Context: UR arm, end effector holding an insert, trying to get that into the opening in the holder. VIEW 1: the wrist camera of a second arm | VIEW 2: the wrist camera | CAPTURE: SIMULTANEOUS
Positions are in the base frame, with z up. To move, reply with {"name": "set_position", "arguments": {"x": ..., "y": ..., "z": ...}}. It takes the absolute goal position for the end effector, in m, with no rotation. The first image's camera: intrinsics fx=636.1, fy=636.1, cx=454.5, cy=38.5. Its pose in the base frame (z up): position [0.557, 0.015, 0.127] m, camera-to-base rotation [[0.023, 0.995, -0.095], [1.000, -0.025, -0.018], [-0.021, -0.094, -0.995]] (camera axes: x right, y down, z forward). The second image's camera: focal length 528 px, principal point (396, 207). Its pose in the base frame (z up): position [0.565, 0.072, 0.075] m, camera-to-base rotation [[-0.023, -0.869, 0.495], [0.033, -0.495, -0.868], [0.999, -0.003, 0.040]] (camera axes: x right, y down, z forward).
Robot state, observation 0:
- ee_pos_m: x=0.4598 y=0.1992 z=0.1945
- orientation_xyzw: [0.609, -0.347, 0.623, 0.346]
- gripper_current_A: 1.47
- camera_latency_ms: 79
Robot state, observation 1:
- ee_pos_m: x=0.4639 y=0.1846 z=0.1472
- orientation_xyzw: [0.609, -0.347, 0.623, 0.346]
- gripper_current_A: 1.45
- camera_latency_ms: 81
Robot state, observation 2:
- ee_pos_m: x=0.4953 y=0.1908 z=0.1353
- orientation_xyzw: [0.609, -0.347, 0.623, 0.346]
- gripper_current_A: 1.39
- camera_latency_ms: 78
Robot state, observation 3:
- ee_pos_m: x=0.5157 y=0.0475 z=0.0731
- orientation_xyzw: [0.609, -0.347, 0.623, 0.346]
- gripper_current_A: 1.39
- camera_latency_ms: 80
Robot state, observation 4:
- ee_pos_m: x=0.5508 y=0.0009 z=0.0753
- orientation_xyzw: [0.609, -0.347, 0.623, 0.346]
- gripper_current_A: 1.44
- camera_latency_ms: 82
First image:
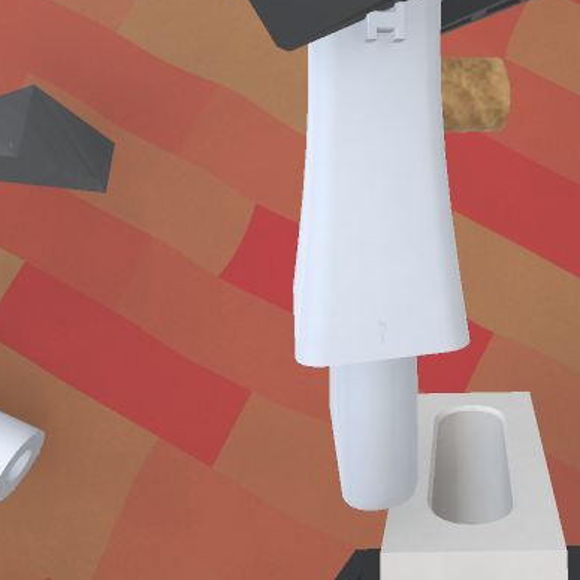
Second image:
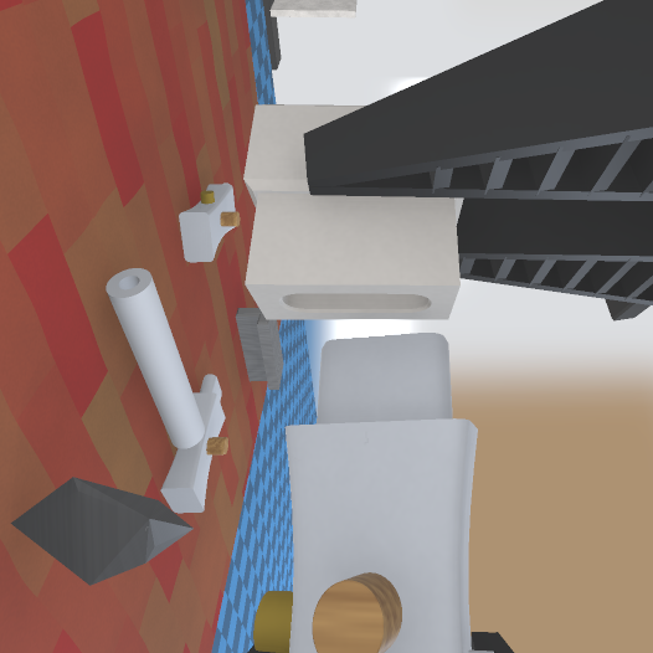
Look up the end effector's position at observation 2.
x=0.4953 y=0.1908 z=0.1353

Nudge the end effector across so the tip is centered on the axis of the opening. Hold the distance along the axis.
{"name": "set_position", "arguments": {"x": 0.5509, "y": 0.0086, "z": 0.0719}}

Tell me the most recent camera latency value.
82 ms
